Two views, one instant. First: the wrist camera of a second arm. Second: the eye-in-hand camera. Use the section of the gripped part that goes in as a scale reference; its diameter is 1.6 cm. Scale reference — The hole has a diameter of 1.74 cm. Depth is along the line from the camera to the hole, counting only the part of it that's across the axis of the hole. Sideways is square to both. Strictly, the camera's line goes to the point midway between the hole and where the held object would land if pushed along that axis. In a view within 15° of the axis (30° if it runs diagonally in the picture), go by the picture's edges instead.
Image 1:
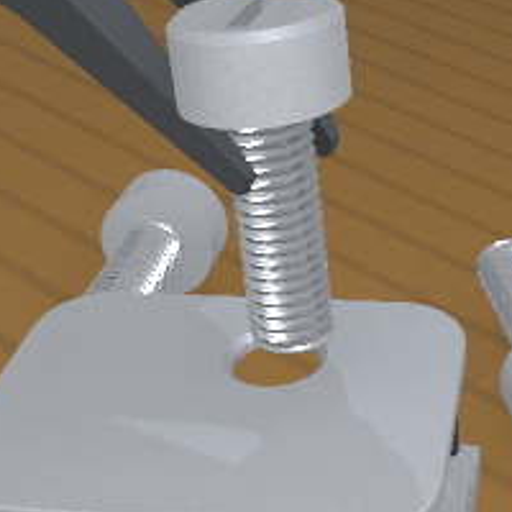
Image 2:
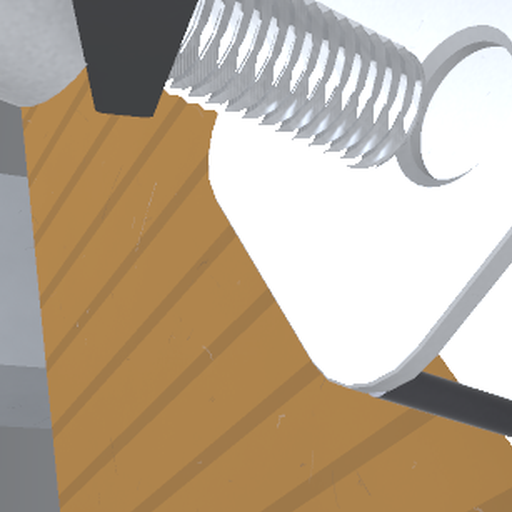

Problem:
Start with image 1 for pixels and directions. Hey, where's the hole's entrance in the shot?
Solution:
(274, 355)
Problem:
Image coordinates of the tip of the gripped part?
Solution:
(293, 334)
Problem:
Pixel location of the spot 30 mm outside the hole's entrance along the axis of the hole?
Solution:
(259, 219)
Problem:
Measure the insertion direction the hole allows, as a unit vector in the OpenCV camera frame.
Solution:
[0.08, 0.88, 0.47]
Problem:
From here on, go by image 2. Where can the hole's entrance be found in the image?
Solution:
(453, 106)
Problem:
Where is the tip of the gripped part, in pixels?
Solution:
(379, 110)
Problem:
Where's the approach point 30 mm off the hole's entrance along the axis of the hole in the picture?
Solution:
(262, 15)
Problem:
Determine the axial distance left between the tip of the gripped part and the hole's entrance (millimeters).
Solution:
6.9
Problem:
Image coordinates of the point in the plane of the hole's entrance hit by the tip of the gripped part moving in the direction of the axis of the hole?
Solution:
(420, 129)
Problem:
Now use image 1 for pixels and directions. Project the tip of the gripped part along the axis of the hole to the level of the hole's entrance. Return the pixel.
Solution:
(296, 364)
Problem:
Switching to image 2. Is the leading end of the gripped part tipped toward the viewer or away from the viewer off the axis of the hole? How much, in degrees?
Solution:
4° away
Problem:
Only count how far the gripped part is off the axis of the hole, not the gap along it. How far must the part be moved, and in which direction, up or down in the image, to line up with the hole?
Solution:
4.0 mm up
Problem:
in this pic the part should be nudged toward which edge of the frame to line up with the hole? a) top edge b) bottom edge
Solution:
a
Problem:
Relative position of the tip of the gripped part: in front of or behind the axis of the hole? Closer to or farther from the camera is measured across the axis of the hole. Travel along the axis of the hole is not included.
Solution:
Behind
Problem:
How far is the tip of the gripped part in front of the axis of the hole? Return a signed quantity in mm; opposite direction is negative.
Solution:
-3.8
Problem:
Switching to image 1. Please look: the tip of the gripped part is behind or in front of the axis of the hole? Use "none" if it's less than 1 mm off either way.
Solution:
In front
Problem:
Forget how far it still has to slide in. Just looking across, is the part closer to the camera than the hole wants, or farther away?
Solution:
closer
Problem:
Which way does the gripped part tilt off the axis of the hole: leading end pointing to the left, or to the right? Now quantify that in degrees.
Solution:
1° right
